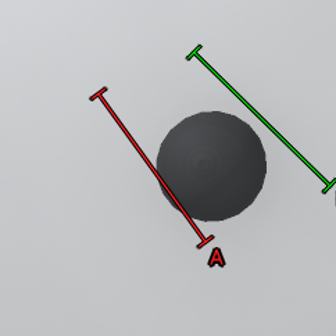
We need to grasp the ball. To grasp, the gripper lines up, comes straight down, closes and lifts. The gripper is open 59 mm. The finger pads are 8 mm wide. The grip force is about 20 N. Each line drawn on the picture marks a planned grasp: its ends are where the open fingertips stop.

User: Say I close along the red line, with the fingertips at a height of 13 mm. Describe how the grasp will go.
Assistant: A finger catches its edge, and pushes it aside.
